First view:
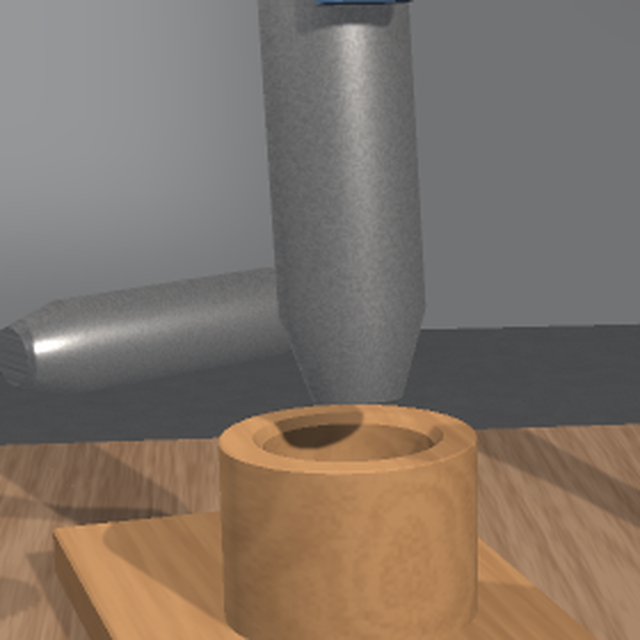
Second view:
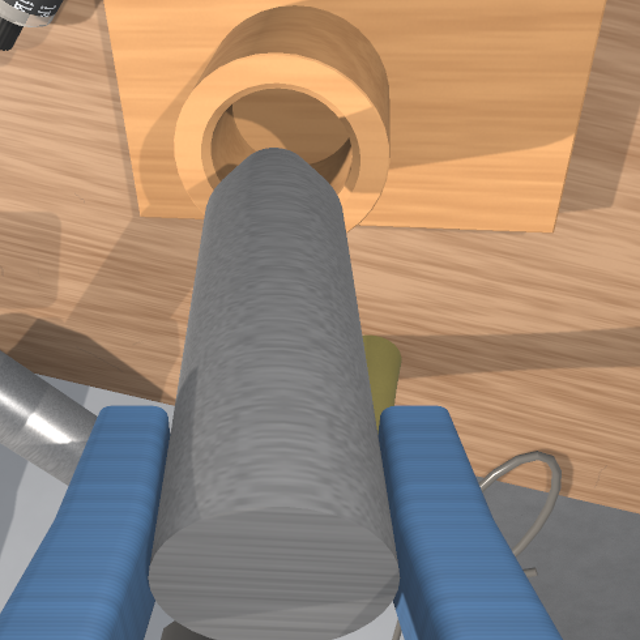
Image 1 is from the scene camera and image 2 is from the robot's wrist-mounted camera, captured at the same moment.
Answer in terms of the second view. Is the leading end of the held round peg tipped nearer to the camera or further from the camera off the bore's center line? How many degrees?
2° further
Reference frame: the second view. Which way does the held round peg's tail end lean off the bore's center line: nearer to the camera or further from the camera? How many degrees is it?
2° nearer
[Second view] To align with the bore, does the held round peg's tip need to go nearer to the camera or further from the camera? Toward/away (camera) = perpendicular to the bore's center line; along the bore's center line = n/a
Nearer
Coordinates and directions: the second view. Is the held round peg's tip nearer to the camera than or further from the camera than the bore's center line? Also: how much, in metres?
0.0020 m further
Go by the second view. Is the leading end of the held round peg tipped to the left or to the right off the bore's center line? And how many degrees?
7° left
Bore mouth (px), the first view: (348, 435)
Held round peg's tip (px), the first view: (357, 399)
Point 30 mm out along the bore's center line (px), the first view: (345, 291)
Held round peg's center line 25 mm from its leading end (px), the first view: (350, 275)
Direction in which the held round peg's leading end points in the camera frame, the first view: [0.04, 0.99, 0.15]
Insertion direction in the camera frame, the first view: [-0.01, 0.96, 0.27]
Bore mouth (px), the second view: (279, 160)
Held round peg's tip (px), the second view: (274, 182)
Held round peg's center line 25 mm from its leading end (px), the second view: (274, 241)
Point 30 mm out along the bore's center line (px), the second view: (261, 226)
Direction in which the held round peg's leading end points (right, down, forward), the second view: [0.00, -0.57, 0.82]
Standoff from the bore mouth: 0.0077 m
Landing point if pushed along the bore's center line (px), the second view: (278, 167)
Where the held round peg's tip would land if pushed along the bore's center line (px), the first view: (358, 435)
